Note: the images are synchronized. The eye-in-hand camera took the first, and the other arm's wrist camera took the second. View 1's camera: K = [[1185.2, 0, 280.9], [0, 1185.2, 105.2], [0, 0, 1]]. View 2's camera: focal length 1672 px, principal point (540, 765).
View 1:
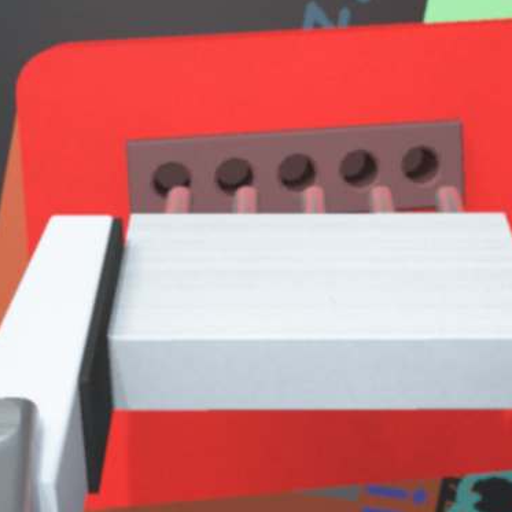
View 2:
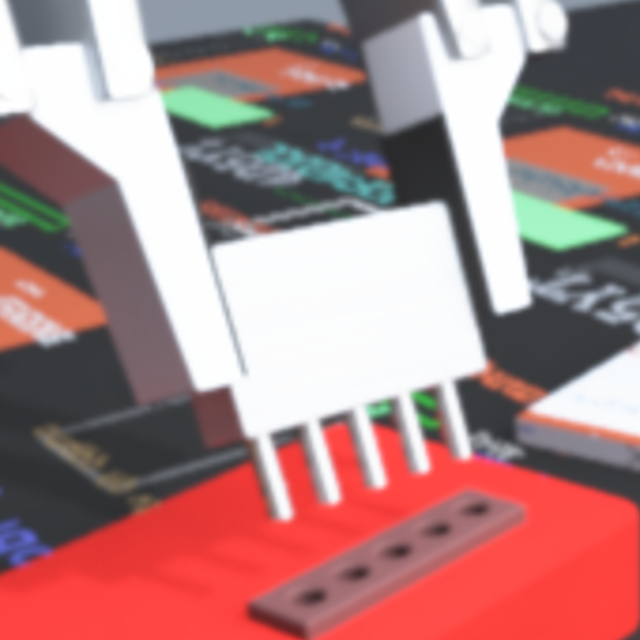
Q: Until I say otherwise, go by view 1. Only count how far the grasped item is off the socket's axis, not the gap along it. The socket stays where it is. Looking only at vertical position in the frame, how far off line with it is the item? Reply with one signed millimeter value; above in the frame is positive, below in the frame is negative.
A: -1 mm
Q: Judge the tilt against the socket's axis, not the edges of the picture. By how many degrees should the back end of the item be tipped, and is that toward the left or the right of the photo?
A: 5°, toward the right.
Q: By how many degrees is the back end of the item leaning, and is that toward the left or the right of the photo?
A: 5°, toward the left.
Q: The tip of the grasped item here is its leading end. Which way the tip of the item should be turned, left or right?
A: It should be turned to the left.
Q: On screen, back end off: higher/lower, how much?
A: Lower, 21°
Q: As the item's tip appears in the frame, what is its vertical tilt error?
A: Tip tilted up
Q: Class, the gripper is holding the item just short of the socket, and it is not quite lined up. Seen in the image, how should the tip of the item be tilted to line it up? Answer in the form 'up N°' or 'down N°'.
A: down 21°
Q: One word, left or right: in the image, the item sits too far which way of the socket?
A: right
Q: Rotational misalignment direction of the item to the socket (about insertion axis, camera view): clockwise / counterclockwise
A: clockwise
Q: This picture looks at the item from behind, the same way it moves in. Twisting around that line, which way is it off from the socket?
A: Clockwise.
